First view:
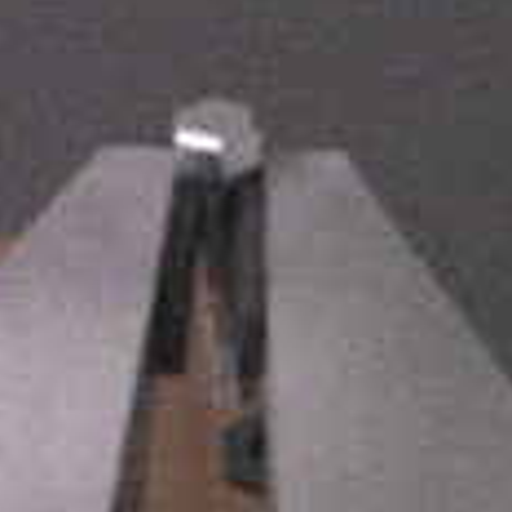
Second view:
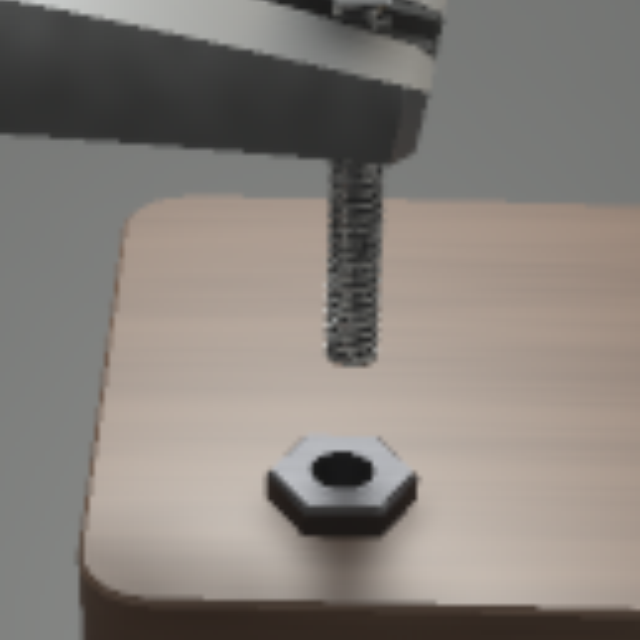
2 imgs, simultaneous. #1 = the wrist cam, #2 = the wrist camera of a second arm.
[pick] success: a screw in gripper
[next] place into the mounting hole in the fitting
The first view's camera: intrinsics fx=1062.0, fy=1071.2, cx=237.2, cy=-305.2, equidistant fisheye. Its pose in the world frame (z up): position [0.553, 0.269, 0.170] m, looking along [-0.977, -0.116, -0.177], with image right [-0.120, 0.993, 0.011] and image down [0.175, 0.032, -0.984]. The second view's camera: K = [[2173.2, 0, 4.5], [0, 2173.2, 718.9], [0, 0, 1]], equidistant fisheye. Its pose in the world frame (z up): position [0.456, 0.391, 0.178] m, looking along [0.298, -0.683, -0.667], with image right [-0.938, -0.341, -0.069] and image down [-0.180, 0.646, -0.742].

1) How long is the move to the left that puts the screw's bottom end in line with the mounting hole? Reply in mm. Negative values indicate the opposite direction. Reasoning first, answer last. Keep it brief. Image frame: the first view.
Tip at [236, 394], mounting hole at [273, 444]
Gap along the axis ≈ 7.6 mm
Pushed straight in, it lands at [235, 444]
Its miss has a component of 37.2 px to the left
Scale that way ≈ 10.55 px/mm
Offset = 37.2 / 10.55 = 3.5 mm
=> -3.5
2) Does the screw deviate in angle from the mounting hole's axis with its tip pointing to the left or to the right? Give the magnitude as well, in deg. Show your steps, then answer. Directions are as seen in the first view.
Tip at [236, 394]
30 mm back along its center line: [216, 132]
If it were straight, that would be at [240, 133]
The difference has a component of 24.7 px to the left
At about 13.0 px/mm, that's 24.7 / 13.0 = 1.9 mm
Its top leans asin(1.9 / 30) = 4° that way, so its tip points to the right
=> 4° right
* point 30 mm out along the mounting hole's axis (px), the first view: [283, 210]
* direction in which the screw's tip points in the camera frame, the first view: [0.05, 0.98, 0.17]
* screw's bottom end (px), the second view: [350, 355]
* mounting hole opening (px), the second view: [342, 470]
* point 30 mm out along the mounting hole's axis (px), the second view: [350, 95]
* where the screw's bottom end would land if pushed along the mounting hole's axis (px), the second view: [348, 442]
